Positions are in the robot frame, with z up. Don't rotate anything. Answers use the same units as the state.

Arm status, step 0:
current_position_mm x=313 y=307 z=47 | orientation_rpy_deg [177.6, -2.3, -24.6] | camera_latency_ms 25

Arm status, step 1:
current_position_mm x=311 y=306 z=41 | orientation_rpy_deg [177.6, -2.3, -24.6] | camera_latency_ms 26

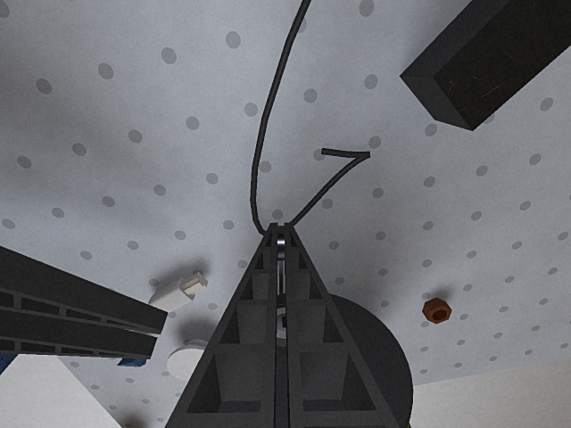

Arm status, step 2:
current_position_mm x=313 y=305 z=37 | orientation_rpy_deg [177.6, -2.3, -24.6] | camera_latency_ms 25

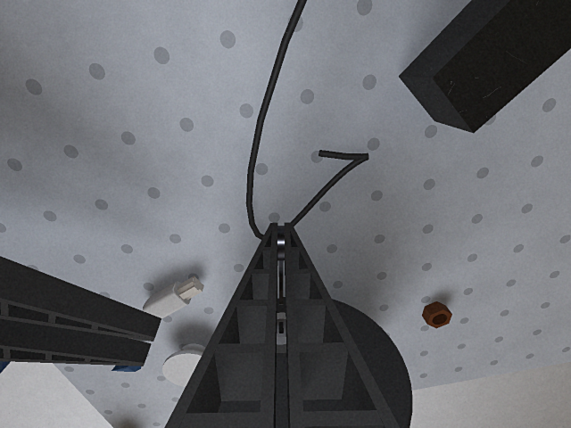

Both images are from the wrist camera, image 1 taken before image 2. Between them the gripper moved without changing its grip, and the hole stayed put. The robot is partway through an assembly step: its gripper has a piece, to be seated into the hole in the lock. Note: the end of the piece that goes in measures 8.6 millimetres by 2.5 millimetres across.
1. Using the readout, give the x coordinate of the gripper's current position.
313

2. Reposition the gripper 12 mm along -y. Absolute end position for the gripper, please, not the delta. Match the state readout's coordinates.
x=313 y=293 z=37

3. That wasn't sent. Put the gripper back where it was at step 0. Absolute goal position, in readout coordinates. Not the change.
x=313 y=307 z=47
